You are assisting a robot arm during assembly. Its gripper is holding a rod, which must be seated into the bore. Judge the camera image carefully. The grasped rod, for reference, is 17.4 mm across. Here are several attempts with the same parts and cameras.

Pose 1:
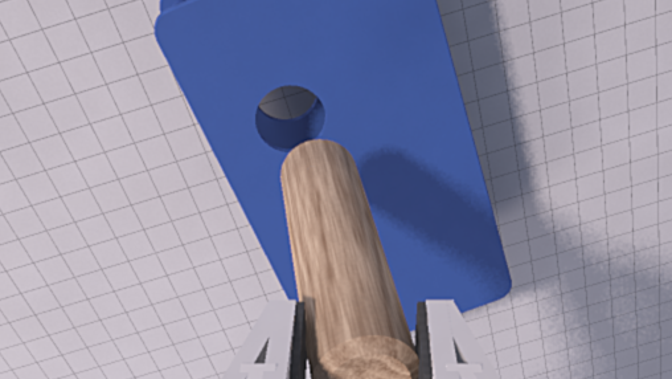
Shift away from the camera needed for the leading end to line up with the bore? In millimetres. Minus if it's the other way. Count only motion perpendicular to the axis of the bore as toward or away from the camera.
-4.0
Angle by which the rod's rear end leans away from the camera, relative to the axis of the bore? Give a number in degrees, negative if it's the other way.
0
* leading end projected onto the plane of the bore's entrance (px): (309, 131)
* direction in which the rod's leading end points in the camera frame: [-0.15, -0.60, 0.79]

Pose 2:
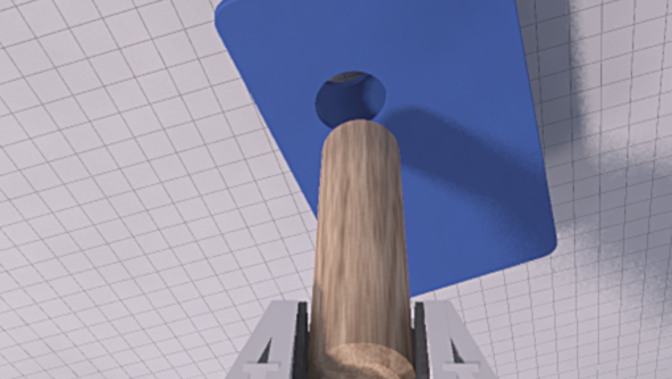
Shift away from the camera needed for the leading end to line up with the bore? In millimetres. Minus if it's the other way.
0.0
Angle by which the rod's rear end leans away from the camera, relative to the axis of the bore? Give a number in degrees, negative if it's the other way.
-11
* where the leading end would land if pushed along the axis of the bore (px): (351, 103)
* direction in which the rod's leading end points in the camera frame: [0.00, -0.66, 0.75]

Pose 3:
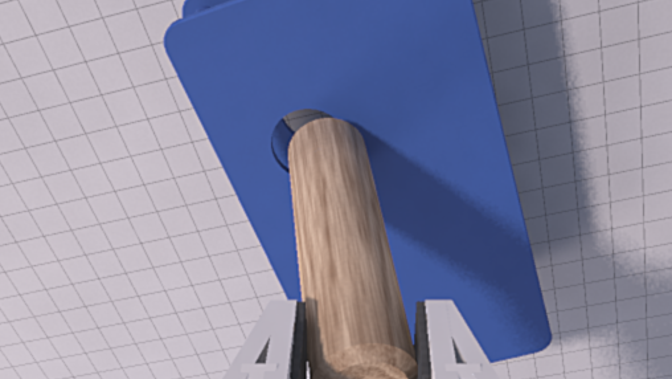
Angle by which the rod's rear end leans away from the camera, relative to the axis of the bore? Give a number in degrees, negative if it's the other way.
+2
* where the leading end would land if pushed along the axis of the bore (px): (326, 146)
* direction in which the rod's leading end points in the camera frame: [-0.12, -0.67, 0.73]

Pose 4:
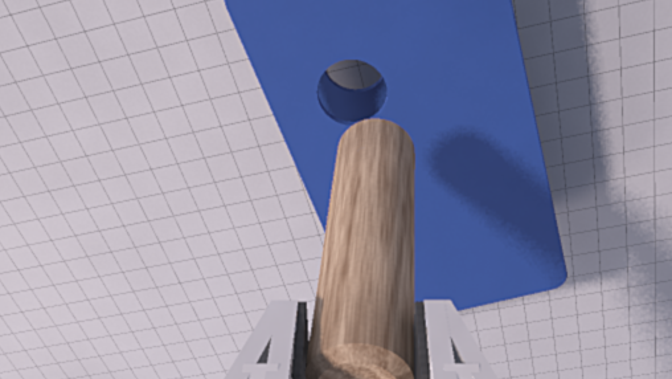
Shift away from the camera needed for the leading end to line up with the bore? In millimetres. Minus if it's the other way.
-0.8
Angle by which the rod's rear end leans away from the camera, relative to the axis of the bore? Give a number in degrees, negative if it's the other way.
+1
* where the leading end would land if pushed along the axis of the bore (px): (378, 98)
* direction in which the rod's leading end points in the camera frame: [0.05, -0.67, 0.74]

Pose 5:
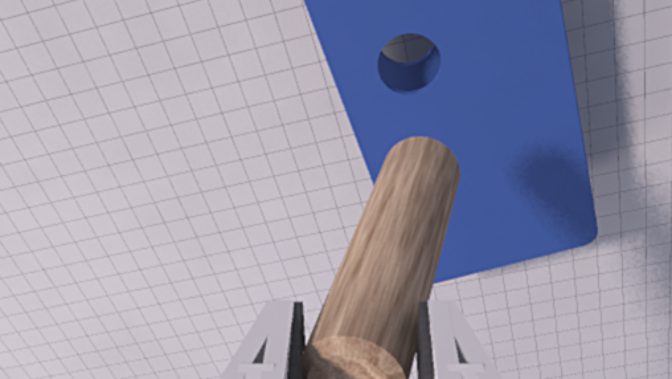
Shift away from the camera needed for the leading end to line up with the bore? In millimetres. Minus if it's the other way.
-2.1
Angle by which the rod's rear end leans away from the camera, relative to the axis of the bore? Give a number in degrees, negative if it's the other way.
-5
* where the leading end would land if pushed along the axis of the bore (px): (412, 71)
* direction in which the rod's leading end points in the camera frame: [0.22, -0.60, 0.77]
